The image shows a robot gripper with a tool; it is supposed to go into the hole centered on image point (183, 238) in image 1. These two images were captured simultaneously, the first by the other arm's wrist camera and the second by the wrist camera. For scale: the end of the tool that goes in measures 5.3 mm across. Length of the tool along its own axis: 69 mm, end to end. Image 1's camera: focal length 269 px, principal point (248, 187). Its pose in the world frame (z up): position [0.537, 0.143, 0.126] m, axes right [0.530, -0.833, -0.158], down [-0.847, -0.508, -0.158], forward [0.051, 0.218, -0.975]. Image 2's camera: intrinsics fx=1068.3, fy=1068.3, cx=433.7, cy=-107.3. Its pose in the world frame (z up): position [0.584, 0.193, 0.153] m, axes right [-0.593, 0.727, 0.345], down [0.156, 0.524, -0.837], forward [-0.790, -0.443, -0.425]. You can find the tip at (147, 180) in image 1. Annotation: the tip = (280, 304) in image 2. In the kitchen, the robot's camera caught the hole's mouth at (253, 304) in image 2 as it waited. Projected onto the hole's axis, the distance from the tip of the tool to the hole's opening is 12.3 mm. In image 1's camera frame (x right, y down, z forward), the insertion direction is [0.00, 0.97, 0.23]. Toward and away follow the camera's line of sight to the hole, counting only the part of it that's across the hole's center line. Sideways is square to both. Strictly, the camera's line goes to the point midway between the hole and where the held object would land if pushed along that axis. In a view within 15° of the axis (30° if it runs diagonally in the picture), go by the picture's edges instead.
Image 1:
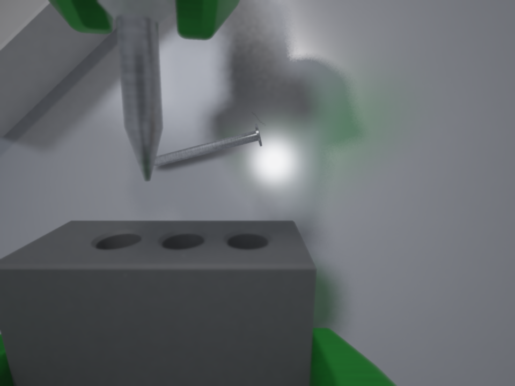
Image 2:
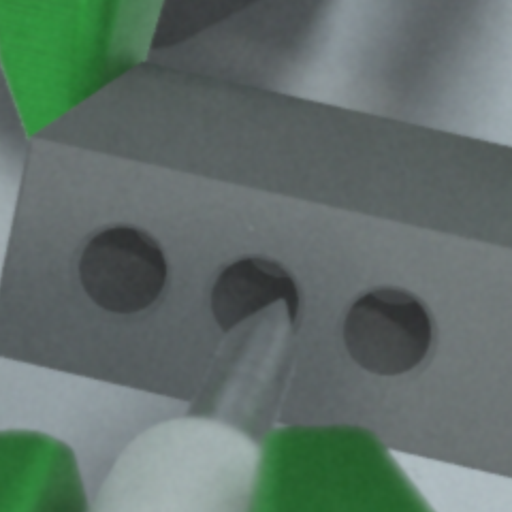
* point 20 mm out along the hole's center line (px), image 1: (176, 128)
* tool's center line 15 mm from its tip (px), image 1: (140, 75)
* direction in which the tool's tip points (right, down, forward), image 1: [-0.02, 0.98, 0.21]
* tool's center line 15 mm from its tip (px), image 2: (233, 413)
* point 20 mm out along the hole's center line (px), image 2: (195, 429)
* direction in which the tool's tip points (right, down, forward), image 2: [0.05, -0.06, 1.00]
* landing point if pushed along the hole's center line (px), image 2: (305, 243)
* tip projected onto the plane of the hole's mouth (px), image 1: (153, 254)

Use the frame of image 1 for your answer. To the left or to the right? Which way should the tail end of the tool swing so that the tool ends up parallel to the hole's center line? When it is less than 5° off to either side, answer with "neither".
neither

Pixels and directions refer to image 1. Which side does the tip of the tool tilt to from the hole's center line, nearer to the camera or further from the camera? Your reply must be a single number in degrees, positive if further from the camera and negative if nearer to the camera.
-1

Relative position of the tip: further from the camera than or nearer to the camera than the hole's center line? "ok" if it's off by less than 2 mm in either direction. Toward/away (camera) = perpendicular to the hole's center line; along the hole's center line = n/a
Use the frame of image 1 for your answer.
nearer

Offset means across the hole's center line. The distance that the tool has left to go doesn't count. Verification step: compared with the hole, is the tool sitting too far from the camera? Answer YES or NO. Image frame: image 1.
NO
